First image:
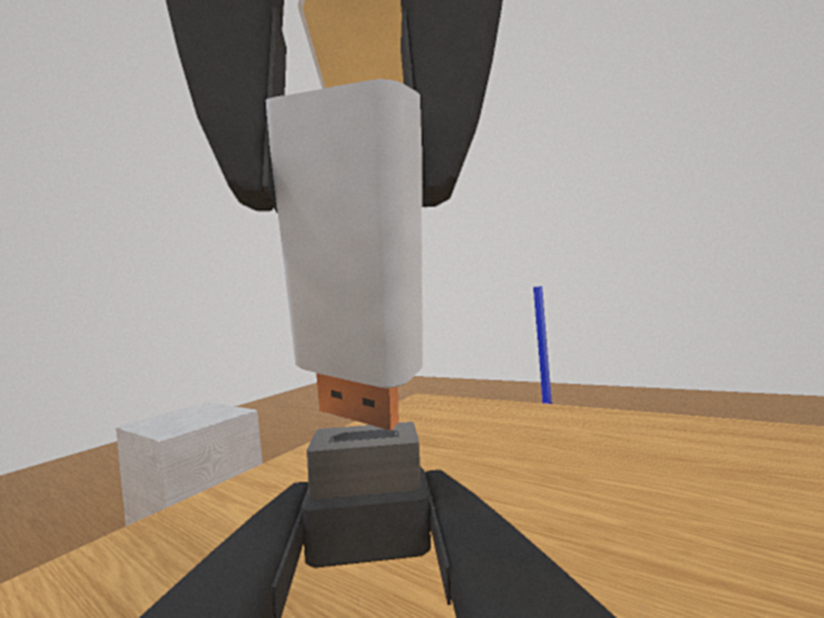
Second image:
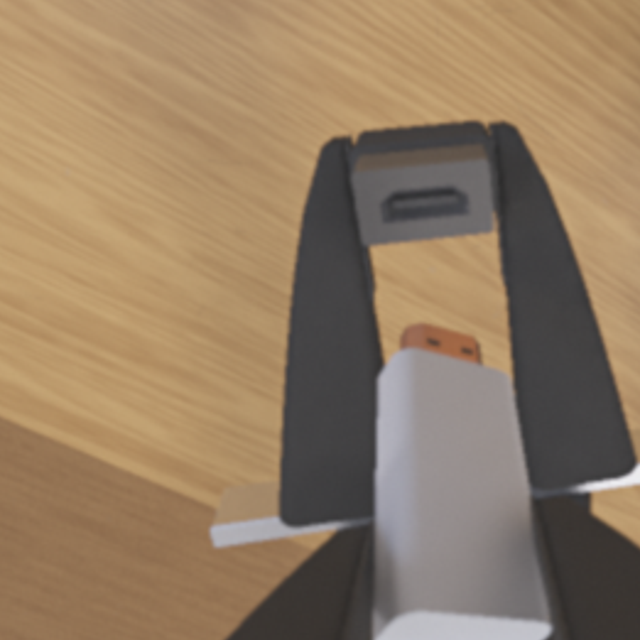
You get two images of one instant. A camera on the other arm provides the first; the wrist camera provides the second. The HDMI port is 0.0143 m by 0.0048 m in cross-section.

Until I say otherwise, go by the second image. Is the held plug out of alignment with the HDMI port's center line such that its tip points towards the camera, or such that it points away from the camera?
Towards
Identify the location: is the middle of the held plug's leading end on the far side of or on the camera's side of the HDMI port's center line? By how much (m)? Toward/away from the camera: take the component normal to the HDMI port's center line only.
0.021 m to the far side
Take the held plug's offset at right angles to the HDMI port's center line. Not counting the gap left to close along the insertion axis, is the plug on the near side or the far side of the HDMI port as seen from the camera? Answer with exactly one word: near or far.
far
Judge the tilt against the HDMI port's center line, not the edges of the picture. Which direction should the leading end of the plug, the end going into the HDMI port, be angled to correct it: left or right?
right
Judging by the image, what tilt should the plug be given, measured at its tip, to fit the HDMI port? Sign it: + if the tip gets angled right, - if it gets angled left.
2°
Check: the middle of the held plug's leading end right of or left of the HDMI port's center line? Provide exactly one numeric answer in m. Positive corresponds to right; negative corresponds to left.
0.003
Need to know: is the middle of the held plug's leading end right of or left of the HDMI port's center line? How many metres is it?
0.003 m right
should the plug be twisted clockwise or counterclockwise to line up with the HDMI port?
counterclockwise
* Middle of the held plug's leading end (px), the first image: [361, 414]
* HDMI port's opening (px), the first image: [364, 435]
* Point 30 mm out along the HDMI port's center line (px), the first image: [358, 302]
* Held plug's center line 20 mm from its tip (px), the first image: [354, 301]
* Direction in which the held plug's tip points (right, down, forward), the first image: [0.02, 0.96, 0.28]
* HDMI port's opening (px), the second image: [425, 203]
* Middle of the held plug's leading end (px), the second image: [443, 336]
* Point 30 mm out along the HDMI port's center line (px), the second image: [424, 281]
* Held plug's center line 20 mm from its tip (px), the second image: [450, 435]
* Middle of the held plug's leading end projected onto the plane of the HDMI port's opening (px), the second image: [442, 306]
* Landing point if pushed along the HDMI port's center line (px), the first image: [364, 477]
